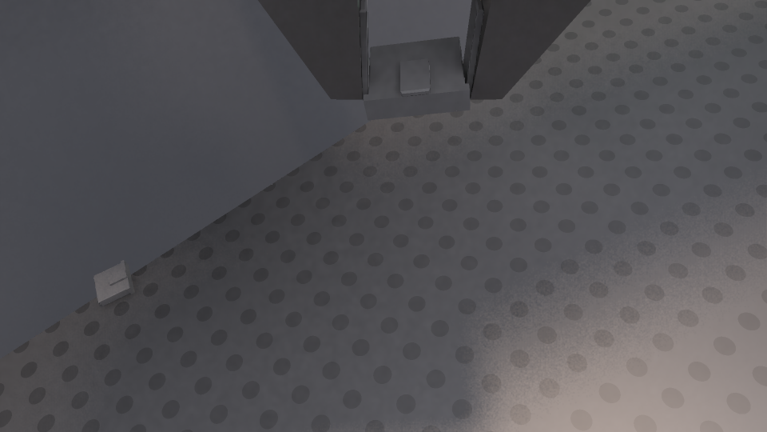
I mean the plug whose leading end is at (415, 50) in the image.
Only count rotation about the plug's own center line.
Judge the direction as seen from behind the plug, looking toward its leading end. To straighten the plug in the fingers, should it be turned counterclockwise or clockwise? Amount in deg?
8.6 degrees clockwise

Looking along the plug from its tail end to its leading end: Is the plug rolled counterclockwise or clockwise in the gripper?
counterclockwise

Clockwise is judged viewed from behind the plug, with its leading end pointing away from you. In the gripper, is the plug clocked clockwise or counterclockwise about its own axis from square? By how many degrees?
8.6 degrees counterclockwise
